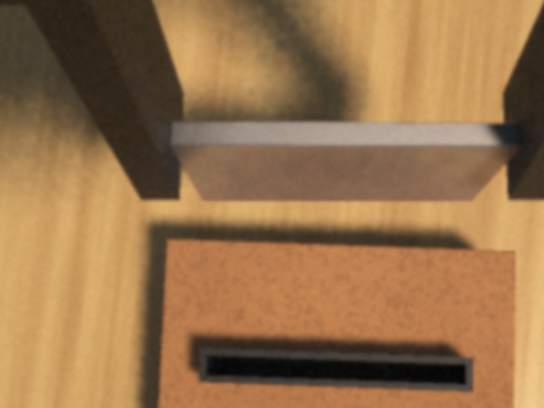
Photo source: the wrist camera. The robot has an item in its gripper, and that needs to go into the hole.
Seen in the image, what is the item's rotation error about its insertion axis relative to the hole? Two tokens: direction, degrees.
anticlockwise 2
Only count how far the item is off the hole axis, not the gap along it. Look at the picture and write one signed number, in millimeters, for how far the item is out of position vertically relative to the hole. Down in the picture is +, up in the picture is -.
-35 mm
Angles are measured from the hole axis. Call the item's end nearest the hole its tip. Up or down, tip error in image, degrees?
Down 2°
